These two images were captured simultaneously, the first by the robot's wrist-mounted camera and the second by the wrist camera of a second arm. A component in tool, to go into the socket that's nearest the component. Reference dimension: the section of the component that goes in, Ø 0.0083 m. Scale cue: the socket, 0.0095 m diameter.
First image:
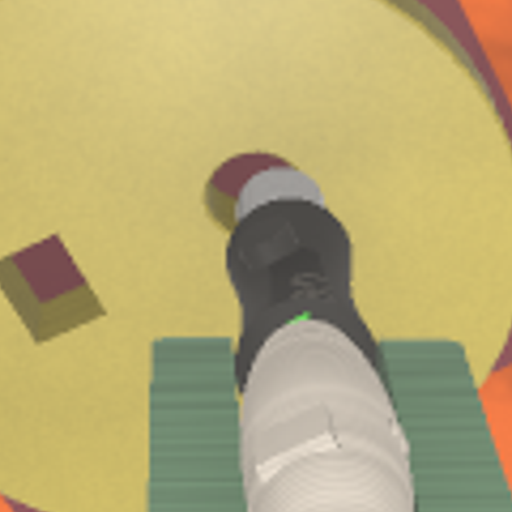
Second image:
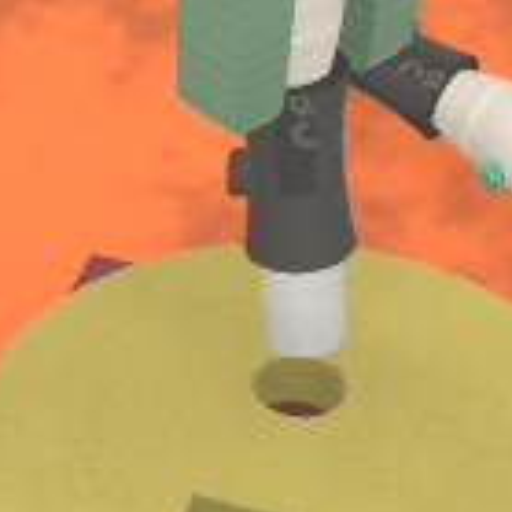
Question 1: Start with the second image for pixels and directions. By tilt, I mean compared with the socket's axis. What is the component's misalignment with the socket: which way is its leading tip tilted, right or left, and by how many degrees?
Right, 8 degrees

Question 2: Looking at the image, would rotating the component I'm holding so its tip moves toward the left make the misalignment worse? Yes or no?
No

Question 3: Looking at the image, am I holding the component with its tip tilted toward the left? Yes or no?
No

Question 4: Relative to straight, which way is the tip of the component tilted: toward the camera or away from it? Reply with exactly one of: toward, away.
toward

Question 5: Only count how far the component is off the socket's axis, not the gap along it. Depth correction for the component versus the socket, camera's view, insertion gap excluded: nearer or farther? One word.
nearer
